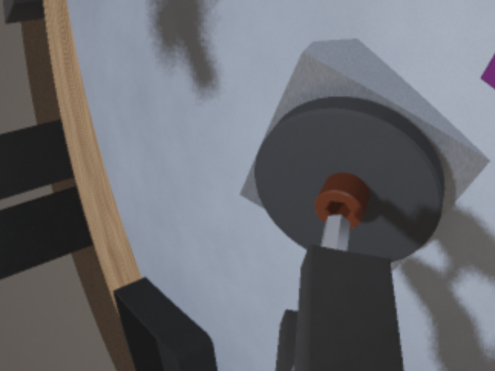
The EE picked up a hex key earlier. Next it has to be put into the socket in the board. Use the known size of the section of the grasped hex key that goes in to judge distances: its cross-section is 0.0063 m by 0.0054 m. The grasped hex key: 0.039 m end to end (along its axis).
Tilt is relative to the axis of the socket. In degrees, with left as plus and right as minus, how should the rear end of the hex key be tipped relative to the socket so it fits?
+9.6°

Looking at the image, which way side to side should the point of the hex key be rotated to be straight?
Right

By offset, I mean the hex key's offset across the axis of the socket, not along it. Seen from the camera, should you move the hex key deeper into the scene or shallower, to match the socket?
Deeper

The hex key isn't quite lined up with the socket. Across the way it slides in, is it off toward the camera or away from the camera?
toward

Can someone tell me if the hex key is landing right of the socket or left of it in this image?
It's landing right of it.

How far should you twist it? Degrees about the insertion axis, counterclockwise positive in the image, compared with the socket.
-8.8

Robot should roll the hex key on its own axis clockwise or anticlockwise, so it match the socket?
clockwise

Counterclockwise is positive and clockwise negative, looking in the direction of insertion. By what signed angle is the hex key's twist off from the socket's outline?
+8.8°
